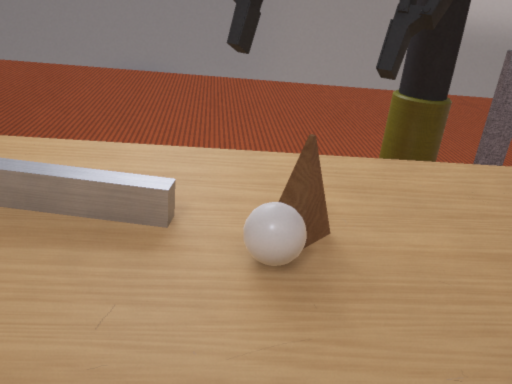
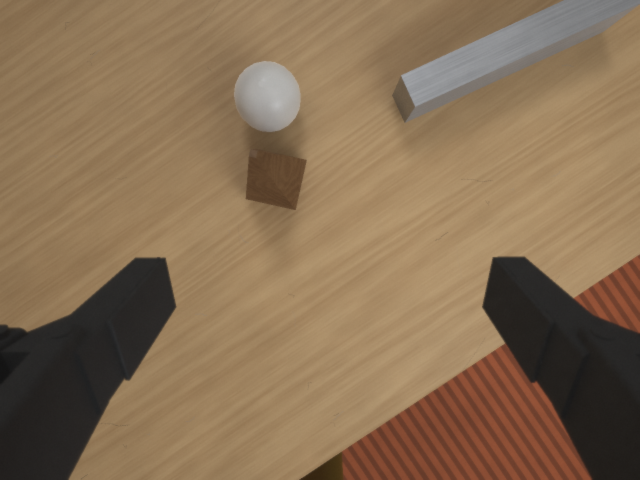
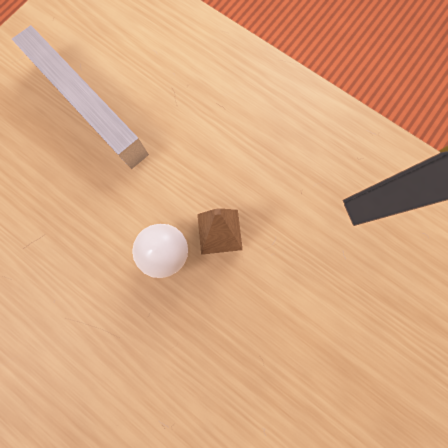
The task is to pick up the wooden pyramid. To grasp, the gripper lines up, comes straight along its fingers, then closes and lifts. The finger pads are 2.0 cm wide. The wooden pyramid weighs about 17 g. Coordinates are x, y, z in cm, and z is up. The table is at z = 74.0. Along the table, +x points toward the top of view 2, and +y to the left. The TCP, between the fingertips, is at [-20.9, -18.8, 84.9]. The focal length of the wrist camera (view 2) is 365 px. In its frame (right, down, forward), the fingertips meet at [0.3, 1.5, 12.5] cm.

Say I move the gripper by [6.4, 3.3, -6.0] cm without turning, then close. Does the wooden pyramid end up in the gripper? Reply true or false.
true

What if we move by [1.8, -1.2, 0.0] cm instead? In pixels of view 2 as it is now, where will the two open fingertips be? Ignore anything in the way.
[206, 232] and [522, 230]

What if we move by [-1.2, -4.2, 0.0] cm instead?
[292, 317] and [612, 317]

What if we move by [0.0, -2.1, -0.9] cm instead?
[238, 280] and [535, 279]
